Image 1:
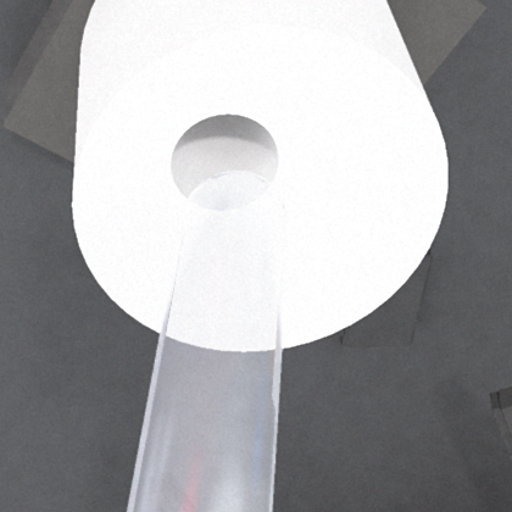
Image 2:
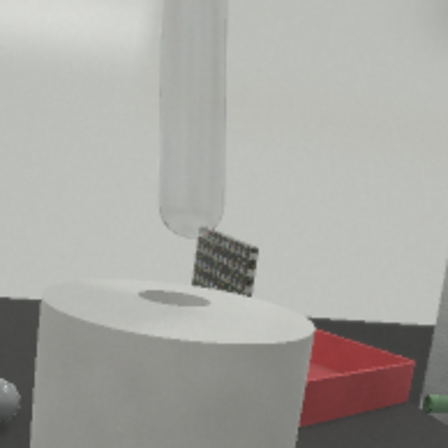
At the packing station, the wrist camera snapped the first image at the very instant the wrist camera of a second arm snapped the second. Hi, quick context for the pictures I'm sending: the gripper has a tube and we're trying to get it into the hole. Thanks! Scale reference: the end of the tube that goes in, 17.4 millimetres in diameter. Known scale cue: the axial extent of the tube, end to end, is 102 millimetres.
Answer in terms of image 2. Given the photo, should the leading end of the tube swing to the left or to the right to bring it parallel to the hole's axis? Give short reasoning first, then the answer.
Leading end at [191, 237]
50 mm back along its center line: [193, 47]
If it were straight, that would be at [217, 47]
The difference has a component of 23.7 px to the left
At about 3.84 px/mm, that's 23.7 / 3.84 = 6.2 mm
Its back end leans asin(6.2 / 50) = 7° that way, so its leading end points to the right
Final answer: Left

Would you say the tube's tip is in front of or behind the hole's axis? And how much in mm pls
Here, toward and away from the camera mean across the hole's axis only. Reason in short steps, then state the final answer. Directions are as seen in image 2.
Image 2: leading end at [191, 237], hole at [174, 298]
Image 1: leading end at [238, 197], hole at [224, 163]
Let g be the gap along the axis, d the offset away from image 2's camera, and s the offset to the right in image 2
s ≈ 2.3 mm
In image 2 it looks 16.2 mm out along the axis: 0.98 g + 0.18 d = 16.2
In image 1 it looks 5.8 mm out along the axis: 0.5 g - 0.81 d - 0.3 s = 5.8
Solving: g = 16.2 mm, d = 2.0 mm
Final answer: Behind, 2.0 mm

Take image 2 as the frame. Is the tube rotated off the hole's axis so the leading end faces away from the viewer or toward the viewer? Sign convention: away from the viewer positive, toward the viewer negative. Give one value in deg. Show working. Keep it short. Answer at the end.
If it were straight, the tube would be seen about 84° from end-on
It's seen about 88° from end-on
Its back end leans 88 - 84 = 4° away from the viewer, so its leading end points toward the viewer
Final answer: -4

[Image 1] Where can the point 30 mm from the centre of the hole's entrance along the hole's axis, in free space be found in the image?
[237, 259]

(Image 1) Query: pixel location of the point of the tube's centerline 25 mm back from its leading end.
[227, 285]

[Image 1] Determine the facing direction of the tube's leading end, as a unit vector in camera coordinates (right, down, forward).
[0.14, -0.67, 0.72]

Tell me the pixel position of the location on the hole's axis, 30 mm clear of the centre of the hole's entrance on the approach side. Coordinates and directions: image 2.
[189, 183]

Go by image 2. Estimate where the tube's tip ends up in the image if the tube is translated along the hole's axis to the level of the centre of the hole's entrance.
[183, 298]

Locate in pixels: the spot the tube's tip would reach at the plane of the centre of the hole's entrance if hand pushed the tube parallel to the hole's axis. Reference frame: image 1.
[231, 149]
